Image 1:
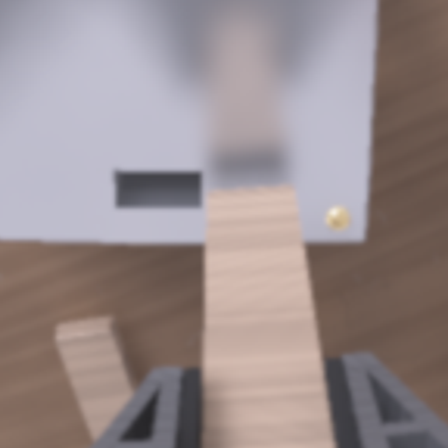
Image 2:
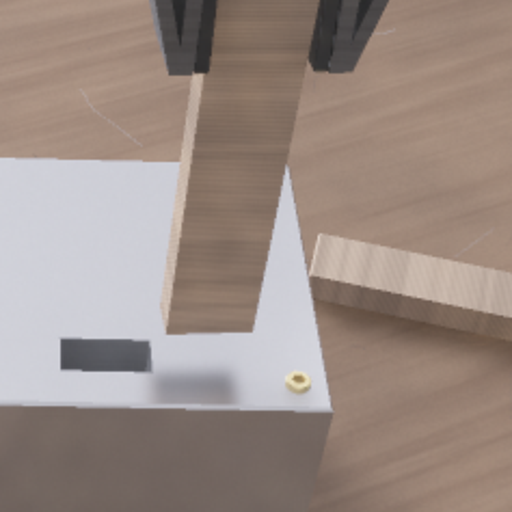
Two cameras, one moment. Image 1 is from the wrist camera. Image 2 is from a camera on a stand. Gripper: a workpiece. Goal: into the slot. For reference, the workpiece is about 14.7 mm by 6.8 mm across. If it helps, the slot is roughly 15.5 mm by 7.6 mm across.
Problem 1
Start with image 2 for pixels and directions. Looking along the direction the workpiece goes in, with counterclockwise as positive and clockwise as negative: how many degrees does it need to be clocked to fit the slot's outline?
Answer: -4°
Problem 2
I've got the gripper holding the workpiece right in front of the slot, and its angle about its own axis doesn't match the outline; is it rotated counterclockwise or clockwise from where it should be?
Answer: It's rotated 4° counterclockwise from where it should be.
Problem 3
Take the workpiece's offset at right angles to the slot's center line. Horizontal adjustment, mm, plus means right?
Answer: -15.8 mm
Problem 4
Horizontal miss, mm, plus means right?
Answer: 15.8 mm
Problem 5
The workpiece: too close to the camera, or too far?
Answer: Too far
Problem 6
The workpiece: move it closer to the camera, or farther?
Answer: Closer
